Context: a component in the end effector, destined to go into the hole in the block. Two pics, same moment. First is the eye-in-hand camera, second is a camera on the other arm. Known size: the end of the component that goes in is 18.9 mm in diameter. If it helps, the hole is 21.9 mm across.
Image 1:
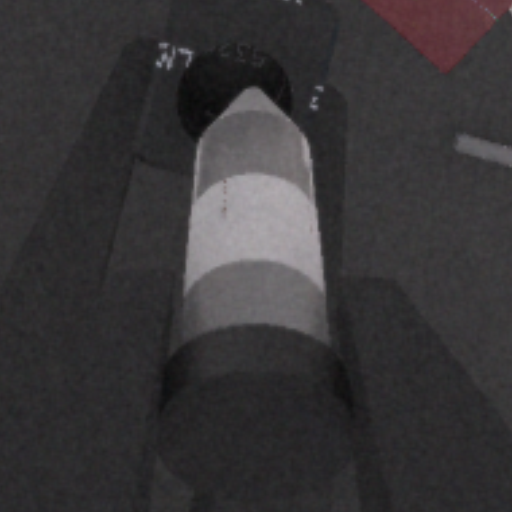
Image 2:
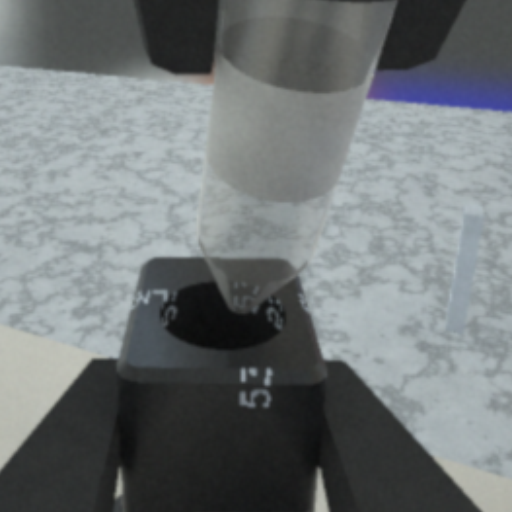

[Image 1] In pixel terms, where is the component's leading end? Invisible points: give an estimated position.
(252, 98)
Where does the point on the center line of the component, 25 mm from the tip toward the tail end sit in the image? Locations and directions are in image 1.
(253, 189)
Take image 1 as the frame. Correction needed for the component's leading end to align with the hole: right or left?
Left
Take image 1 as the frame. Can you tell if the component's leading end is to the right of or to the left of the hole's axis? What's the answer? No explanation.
Right
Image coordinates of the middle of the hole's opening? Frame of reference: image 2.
(222, 312)
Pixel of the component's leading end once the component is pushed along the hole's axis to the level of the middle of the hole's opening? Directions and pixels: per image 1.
(252, 97)
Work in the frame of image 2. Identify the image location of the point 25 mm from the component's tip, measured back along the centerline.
(264, 196)
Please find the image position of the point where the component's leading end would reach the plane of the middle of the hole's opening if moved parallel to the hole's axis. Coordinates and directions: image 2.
(240, 307)
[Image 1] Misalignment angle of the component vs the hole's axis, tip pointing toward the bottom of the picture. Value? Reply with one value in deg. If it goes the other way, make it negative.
-22.3
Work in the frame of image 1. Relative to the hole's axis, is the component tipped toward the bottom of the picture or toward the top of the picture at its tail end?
Down
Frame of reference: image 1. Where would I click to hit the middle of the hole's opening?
(234, 100)
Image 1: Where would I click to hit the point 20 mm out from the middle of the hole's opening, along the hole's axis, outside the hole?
(232, 128)
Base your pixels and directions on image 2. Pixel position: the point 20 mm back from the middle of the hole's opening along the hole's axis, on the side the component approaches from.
(225, 203)
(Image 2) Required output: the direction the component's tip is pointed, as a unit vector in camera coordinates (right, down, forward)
[-0.10, 0.77, 0.62]
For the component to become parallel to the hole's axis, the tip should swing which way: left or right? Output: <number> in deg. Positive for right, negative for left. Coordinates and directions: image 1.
-0.3
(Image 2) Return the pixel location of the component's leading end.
(240, 302)
